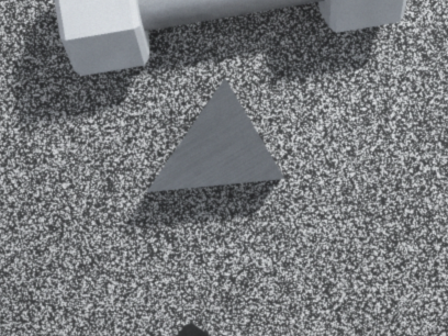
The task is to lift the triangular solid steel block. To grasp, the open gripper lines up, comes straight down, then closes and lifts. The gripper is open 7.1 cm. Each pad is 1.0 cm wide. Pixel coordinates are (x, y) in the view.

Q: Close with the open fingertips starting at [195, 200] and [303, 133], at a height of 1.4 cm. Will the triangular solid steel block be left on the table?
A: Yes
